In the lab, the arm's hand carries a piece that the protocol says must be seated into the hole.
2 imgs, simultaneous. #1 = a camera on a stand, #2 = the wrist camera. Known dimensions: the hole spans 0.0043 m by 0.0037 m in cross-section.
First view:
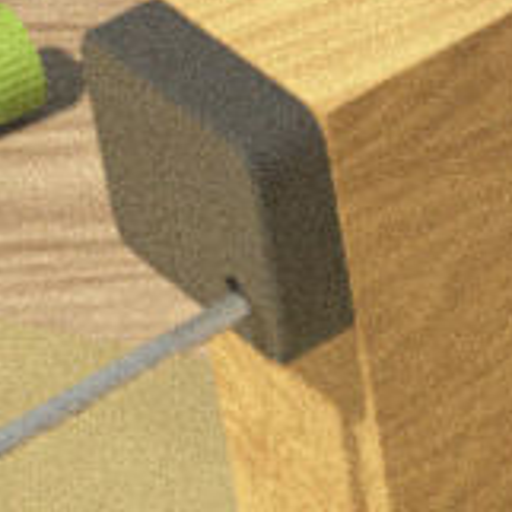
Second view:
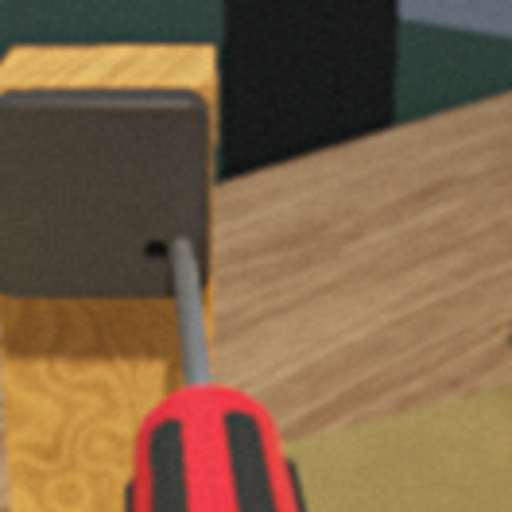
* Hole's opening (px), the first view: (235, 290)
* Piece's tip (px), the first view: (241, 305)
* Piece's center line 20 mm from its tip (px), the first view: (99, 388)
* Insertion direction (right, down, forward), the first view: [0.78, -0.41, 0.48]
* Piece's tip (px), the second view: (181, 247)
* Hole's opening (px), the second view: (156, 251)
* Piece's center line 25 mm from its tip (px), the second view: (188, 301)
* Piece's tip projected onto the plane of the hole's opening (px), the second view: (182, 243)
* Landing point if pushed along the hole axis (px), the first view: (254, 297)
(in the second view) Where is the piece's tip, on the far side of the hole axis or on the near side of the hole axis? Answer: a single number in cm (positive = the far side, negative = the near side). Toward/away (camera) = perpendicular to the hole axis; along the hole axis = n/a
-0.16
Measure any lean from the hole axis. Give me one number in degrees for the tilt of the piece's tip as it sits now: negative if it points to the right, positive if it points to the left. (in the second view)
+3.1°
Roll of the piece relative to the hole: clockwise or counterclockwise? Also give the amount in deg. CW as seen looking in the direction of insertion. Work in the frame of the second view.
Unclear from this view: probably between 4.0° clockwise and 29.0° counterclockwise. A closer look or another angle would help.
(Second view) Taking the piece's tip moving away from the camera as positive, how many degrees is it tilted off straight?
2.8°
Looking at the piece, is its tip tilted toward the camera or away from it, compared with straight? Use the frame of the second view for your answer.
away
